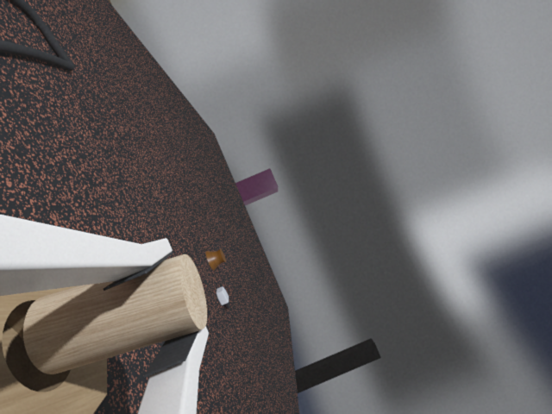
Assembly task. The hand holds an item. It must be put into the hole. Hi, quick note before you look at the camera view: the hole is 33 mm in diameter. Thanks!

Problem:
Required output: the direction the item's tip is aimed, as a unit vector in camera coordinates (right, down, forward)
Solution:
[-0.96, 0.28, -0.02]
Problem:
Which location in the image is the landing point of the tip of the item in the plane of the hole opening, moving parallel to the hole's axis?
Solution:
[44, 336]
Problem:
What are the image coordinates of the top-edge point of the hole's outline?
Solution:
[27, 300]
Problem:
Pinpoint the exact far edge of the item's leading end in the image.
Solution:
[74, 324]
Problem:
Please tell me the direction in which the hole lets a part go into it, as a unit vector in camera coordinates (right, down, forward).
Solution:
[-0.92, 0.39, 0.00]
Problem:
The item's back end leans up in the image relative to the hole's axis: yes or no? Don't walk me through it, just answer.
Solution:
No
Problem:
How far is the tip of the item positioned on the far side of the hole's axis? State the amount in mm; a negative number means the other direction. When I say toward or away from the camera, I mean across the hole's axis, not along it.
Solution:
2
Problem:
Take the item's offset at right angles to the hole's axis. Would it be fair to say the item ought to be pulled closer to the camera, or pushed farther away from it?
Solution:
pulled
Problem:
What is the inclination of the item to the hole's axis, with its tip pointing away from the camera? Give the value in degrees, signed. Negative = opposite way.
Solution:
-2
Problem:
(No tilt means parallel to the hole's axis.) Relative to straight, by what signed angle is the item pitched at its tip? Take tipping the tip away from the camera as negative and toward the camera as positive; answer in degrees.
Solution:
+2°
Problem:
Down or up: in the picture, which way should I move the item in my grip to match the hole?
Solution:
down
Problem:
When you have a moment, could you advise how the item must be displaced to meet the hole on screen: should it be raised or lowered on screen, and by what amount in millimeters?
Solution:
Lowered, 2 mm
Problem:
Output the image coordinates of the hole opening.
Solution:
[42, 343]
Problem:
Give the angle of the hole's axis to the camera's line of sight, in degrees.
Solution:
52°
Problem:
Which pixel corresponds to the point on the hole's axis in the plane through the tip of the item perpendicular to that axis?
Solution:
[50, 340]
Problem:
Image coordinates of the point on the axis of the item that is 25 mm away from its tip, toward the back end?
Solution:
[118, 313]
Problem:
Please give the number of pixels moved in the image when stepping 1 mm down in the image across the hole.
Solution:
2.8
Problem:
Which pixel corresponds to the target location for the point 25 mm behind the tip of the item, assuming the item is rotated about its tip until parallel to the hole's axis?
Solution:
[114, 306]
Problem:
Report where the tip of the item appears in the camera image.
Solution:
[52, 333]
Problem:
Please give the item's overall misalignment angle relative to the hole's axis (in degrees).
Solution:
7°
